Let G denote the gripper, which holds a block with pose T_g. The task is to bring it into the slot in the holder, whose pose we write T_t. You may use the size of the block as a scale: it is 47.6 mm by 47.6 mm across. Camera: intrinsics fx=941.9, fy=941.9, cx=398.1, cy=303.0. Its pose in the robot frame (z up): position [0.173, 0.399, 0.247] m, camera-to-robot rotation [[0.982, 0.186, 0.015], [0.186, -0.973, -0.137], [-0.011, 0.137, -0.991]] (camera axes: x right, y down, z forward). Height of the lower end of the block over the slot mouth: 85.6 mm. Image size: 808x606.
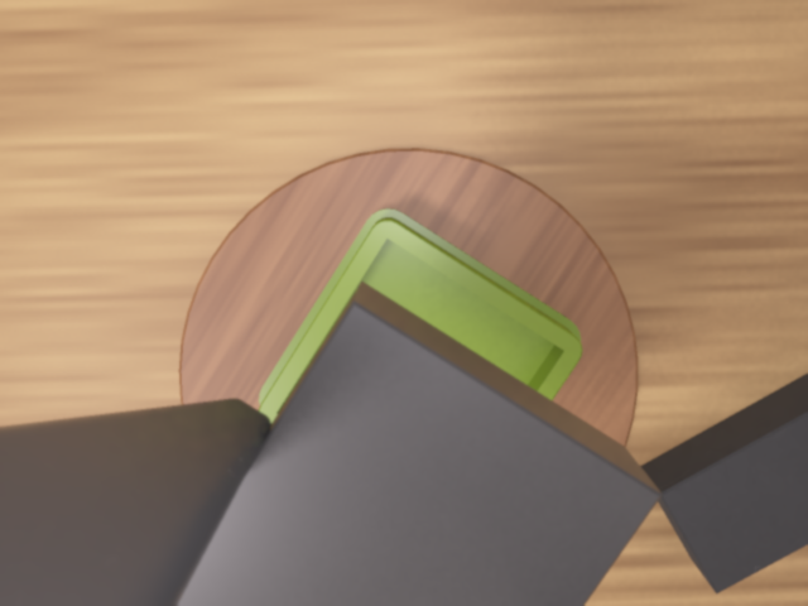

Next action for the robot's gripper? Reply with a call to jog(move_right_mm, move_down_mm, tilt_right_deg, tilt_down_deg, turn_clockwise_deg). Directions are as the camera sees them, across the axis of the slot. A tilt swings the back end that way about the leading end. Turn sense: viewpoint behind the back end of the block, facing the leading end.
jog(2.4, 2.0, 0, 0, 0)
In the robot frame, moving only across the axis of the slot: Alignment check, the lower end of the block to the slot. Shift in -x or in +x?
+x
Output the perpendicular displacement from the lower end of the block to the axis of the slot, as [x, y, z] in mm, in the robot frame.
[2.8, -1.5, 0.0]
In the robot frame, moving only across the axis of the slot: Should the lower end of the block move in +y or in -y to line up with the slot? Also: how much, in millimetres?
-y, 1.5 mm
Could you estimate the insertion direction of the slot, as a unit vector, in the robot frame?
[0.00, 0.00, -1.00]
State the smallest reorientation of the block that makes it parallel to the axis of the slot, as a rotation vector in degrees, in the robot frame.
[0, 0, 0]
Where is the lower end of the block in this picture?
[410, 490]
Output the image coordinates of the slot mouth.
[419, 382]
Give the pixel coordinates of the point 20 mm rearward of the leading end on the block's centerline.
[410, 540]
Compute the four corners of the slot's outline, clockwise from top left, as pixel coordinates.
[387, 238], [564, 350], [450, 520], [276, 413]
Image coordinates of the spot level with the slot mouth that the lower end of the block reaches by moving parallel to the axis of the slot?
[409, 374]
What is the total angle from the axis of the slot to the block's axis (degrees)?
0°
